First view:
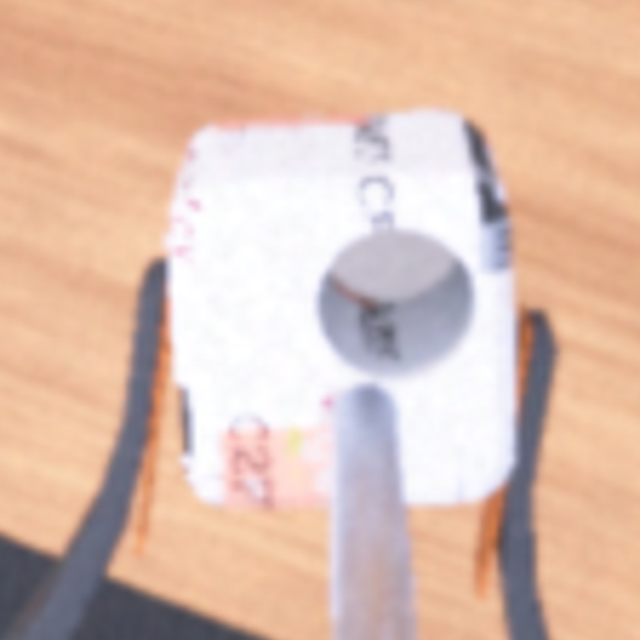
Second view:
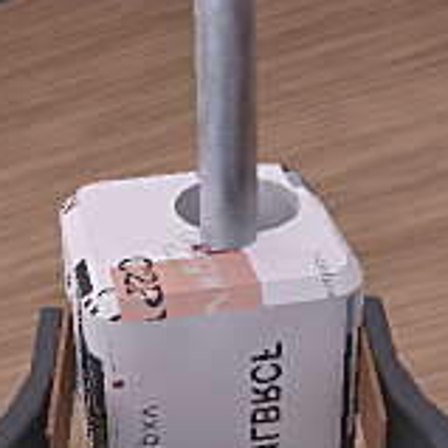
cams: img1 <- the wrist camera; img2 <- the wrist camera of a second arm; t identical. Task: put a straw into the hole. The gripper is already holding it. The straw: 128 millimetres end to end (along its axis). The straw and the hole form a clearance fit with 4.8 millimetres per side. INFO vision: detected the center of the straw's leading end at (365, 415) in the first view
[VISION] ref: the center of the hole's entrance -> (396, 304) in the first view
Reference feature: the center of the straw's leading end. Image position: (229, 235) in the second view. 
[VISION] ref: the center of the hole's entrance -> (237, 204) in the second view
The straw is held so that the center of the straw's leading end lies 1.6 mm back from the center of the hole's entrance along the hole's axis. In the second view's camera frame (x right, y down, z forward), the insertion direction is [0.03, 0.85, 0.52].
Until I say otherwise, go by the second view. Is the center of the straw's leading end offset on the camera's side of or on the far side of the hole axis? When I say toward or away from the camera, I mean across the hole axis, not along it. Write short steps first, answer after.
The second view: tip at (229, 235), hole at (237, 204)
The first view: tip at (365, 415), hole at (396, 304)
Let g be the gap along the axis, d the offset away from the second view's camera, and s the offset to the right in the second view
s ≈ -1.1 mm
In the second view it looks -4.0 mm out along the axis: 0.89 g + 0.45 d = -4.0
In the first view it looks 11.2 mm out along the axis: 0.29 g - 0.92 d + 0.26 s = 11.2
Solving: g = 1.6 mm, d = -12.0 mm
Answer: camera's side
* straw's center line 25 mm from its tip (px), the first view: (369, 500)
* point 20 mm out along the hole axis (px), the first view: (401, 363)
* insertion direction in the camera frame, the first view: [-0.01, -0.48, 0.88]
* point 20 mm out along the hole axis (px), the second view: (235, 63)
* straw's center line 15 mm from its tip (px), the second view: (228, 125)
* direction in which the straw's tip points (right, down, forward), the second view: [0.03, 0.85, 0.52]
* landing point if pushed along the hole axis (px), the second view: (229, 247)
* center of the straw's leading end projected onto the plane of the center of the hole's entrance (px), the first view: (364, 410)

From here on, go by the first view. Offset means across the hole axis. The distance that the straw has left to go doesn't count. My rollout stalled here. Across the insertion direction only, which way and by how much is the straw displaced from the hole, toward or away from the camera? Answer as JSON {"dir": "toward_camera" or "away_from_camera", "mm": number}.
{"dir": "away_from_camera", "mm": 11.3}

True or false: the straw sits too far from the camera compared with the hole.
True
